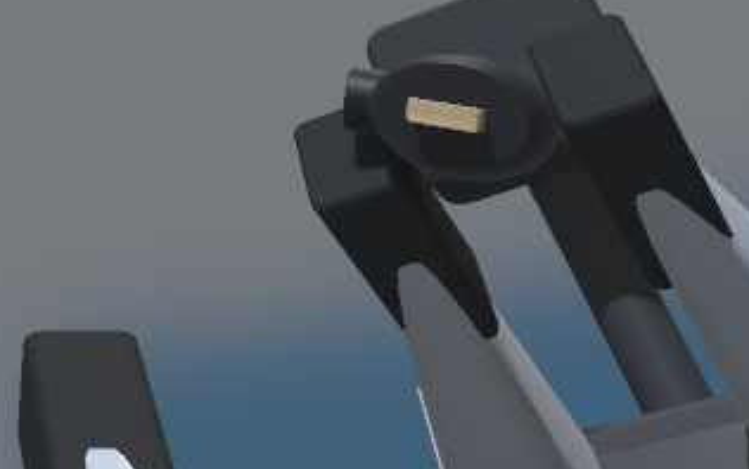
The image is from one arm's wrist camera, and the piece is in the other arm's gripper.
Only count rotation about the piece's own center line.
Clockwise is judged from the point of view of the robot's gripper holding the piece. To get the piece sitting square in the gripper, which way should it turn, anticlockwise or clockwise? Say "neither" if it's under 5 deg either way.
clockwise
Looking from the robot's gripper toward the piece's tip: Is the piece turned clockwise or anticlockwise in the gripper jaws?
anticlockwise
